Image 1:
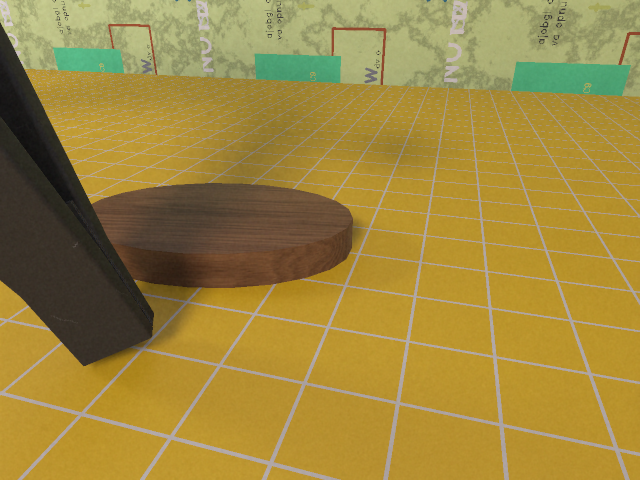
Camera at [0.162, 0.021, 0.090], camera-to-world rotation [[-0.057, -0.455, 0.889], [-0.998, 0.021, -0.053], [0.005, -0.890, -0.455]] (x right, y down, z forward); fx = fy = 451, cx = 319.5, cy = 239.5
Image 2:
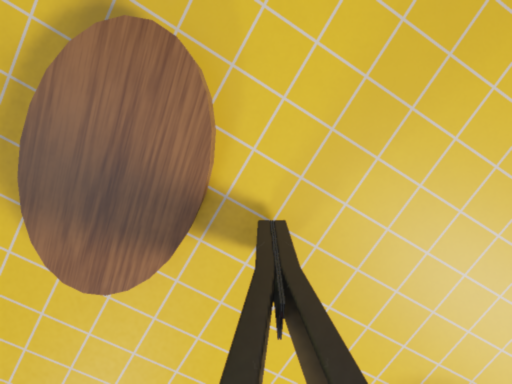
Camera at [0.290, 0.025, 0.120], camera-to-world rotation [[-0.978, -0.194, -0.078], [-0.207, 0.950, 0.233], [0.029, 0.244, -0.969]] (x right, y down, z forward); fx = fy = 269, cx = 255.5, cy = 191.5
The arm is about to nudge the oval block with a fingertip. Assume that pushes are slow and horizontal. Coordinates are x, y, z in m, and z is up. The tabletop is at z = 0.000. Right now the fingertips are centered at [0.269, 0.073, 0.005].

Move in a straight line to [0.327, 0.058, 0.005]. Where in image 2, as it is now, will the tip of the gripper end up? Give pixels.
[149, 181]

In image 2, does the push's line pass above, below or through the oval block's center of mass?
Through it

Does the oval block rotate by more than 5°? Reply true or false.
false
